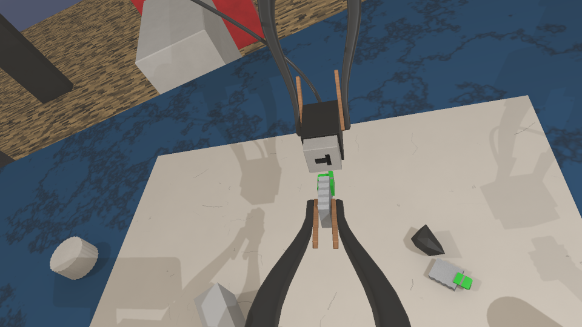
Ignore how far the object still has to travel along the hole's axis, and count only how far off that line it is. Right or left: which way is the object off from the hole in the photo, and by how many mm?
Right, 2 mm
